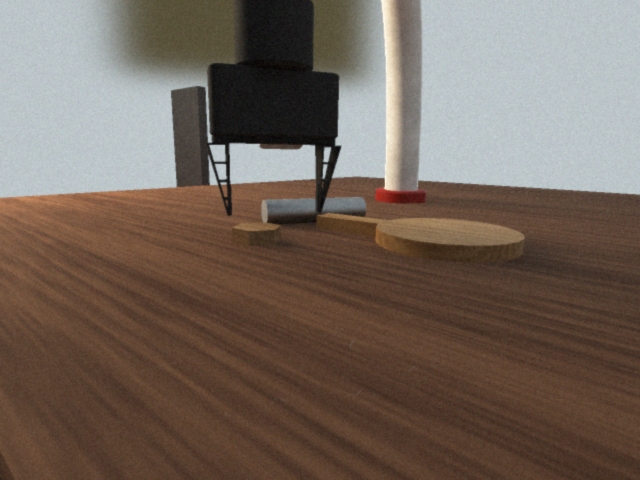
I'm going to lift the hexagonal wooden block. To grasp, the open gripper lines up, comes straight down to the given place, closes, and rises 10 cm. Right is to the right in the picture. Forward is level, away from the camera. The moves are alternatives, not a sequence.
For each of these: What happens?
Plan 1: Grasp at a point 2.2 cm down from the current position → A finger catches its edge, and pushes it aside.
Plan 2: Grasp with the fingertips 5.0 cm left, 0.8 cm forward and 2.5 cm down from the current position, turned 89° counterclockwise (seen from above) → The fingers miss it, and close on air.
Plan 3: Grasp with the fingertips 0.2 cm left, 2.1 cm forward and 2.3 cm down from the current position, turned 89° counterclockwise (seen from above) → It slips out as the fingers close.
